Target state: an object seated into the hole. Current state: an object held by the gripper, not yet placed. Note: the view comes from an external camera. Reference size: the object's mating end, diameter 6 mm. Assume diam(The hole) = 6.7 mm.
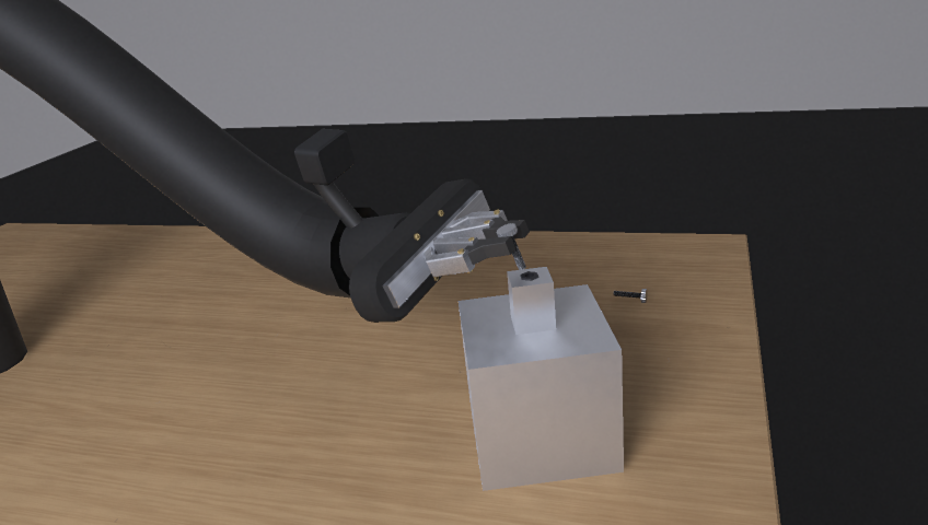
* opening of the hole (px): (529, 275)
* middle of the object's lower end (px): (522, 268)
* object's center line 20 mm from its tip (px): (512, 244)
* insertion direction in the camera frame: [0.10, 0.91, 0.41]
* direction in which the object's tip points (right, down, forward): [0.38, 0.84, 0.40]
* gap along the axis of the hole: 2 mm
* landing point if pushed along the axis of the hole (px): (522, 270)
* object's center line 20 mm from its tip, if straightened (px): (520, 242)

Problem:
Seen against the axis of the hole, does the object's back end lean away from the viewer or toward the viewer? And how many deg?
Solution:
1.9 degrees toward

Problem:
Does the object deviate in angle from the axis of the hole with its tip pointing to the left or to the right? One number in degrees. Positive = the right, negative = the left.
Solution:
16.2

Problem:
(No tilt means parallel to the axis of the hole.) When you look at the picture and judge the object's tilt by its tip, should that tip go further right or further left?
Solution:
The tip should go further left.

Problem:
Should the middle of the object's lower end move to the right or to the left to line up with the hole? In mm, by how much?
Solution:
5 mm right

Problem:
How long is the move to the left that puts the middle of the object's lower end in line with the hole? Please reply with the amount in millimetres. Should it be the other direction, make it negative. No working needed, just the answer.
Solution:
-5

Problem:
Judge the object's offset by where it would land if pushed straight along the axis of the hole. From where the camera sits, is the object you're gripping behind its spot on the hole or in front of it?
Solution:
Behind

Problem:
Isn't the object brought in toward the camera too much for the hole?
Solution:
No
